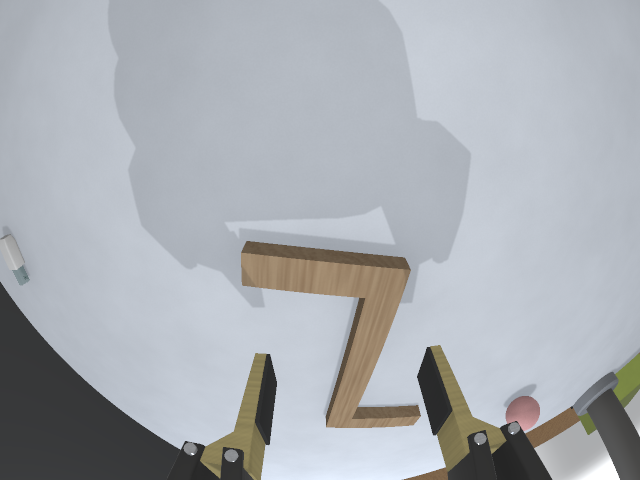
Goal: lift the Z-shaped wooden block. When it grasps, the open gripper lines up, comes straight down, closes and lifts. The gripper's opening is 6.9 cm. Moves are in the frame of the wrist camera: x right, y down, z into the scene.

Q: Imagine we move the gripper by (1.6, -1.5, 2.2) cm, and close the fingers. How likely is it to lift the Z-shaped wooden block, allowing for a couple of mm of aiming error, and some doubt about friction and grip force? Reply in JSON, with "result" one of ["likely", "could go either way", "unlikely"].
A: {"result": "could go either way"}

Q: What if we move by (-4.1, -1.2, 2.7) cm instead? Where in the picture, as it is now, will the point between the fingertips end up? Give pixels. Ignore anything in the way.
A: (268, 325)

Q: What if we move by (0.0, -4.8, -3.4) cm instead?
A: (363, 274)

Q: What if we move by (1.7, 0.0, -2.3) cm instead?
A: (397, 390)

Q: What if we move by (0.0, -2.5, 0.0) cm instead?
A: (351, 318)
